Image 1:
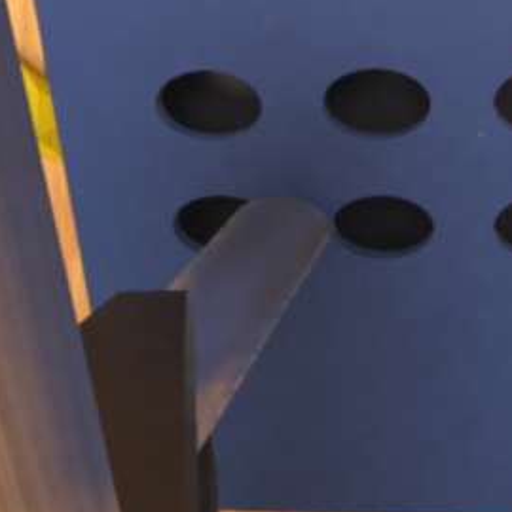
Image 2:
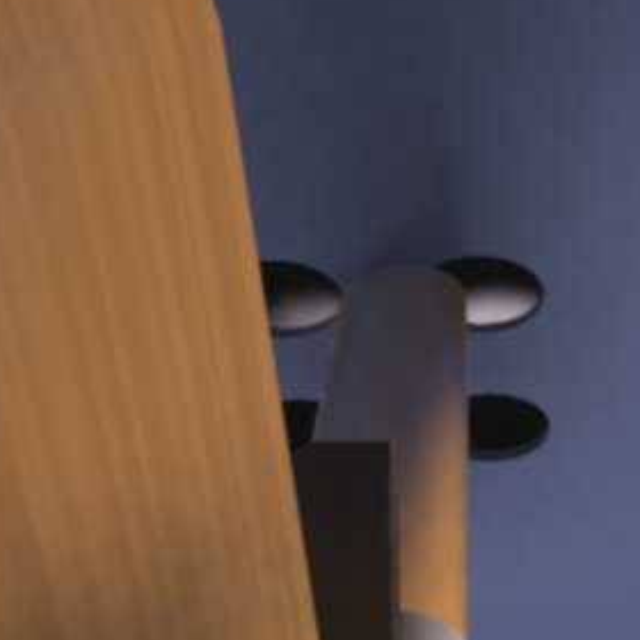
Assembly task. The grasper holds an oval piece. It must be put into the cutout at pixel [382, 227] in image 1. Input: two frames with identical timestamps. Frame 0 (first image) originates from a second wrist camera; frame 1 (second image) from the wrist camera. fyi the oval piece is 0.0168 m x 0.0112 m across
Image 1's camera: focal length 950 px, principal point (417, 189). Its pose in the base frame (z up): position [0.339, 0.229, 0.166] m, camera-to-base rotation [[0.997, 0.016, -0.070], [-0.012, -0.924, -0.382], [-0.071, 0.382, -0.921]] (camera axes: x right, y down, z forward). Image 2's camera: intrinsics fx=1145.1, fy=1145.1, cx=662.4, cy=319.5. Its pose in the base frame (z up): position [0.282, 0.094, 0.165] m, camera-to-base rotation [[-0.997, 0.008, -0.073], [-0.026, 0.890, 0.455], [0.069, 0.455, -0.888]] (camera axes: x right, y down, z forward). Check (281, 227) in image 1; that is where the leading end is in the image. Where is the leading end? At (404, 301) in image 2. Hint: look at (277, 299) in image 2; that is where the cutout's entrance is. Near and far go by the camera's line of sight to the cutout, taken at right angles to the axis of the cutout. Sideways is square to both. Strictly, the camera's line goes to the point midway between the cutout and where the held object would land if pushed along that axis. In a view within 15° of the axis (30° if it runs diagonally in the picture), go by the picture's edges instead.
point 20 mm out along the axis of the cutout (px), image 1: (368, 284)
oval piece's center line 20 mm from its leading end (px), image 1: (242, 278)
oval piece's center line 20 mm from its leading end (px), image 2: (396, 382)
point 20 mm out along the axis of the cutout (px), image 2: (239, 373)
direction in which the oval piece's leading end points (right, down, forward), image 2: [-0.15, -0.49, 0.86]
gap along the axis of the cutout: 0.8 mm
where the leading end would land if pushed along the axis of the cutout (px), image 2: (405, 299)
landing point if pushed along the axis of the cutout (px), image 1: (282, 225)

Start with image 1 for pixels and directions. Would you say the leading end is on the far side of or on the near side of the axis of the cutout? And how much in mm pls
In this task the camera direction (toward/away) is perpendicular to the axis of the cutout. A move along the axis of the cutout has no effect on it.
far side, 5.9 mm

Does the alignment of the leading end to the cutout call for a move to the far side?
no

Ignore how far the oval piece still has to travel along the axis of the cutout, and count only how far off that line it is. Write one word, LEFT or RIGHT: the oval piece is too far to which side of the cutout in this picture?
LEFT

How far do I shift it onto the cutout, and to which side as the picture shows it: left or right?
15.8 mm to the right

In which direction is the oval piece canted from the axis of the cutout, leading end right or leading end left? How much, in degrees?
right, 5.1°

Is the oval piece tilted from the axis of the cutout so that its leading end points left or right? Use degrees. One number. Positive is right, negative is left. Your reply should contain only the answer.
+5.1

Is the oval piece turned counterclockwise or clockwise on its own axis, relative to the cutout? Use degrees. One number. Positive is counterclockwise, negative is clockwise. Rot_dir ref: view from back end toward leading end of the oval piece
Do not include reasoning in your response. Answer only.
+0.4
